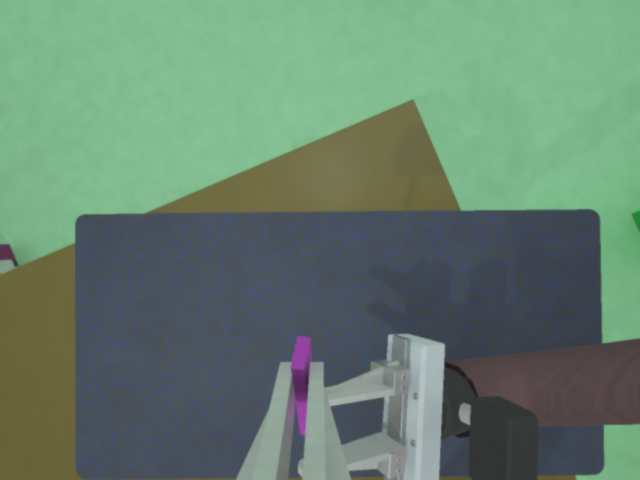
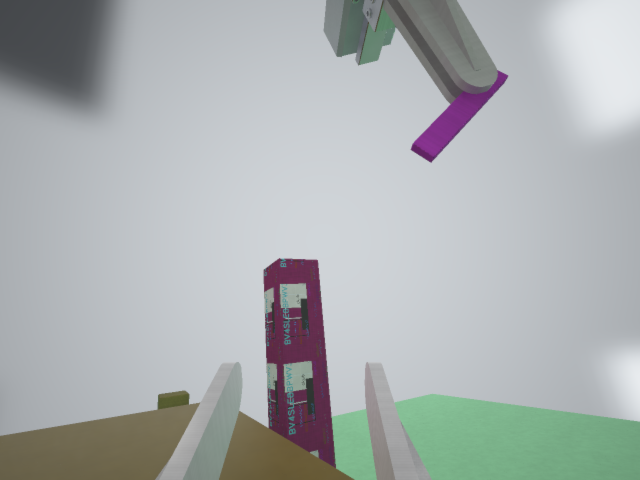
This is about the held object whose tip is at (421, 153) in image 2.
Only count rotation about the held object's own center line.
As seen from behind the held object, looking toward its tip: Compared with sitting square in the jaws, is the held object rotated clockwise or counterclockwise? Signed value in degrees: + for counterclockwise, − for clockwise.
-8.4
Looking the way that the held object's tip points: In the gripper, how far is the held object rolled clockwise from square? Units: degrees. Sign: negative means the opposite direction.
8.4
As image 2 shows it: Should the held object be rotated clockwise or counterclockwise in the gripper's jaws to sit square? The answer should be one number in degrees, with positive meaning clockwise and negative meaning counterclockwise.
8.4
